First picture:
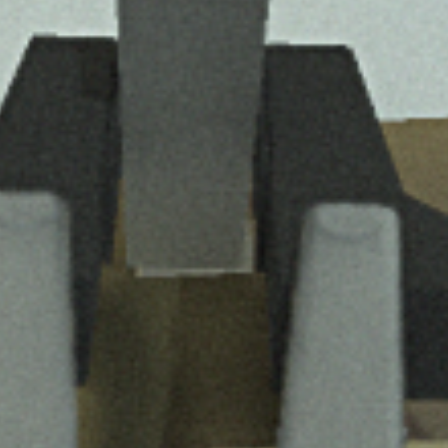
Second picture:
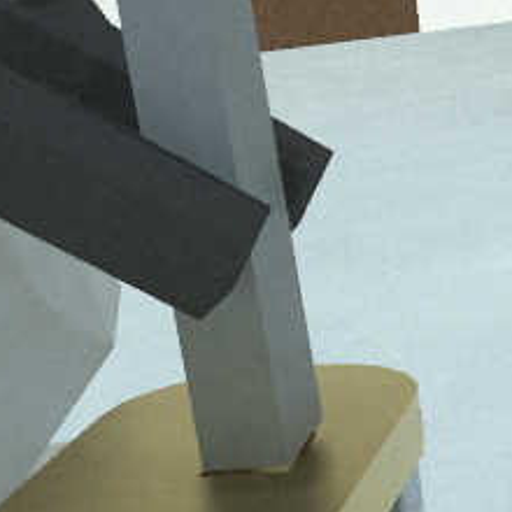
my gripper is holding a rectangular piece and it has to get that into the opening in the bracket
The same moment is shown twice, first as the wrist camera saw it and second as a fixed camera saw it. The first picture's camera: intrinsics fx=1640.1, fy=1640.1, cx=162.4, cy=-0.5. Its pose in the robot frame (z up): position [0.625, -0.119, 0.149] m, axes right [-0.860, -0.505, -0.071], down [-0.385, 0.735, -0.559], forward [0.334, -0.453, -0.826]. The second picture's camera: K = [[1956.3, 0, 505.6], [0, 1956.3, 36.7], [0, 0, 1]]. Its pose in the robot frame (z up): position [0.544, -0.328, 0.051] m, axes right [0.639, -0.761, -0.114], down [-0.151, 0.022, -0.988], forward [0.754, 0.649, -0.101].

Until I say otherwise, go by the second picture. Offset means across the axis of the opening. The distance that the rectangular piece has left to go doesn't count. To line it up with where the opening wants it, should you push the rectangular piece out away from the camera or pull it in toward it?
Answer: Pull in

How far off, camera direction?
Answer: 1 mm too far from the camera.

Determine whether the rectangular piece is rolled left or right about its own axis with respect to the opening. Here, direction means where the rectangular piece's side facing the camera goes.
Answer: Left

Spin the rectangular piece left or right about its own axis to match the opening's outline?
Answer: Right

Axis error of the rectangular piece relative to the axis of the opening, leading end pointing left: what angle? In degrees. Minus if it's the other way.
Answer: -3

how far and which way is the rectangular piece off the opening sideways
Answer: 1 mm right

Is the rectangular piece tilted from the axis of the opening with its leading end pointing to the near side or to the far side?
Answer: Far side

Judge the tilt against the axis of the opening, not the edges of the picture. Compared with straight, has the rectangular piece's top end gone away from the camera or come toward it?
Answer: Toward
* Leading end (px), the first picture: (184, 229)
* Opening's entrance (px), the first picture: (193, 235)
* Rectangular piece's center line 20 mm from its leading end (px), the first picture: (188, 139)
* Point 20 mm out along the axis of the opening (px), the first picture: (182, 142)
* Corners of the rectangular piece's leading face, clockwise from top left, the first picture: (130, 189), (242, 193), (240, 270), (126, 266)
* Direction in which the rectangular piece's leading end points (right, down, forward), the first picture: [0.00, 0.54, 0.84]
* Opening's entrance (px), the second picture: (259, 453)
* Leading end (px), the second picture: (264, 444)
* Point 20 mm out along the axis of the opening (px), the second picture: (233, 259)
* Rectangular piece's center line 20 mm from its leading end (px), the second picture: (230, 254)
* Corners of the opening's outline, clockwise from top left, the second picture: (232, 437), (317, 431), (287, 471), (197, 477)
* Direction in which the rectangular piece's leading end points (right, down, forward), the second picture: [0.15, 0.97, 0.17]
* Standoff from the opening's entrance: 1 mm
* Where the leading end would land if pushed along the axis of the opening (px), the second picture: (265, 450)
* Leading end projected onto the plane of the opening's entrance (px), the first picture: (185, 232)
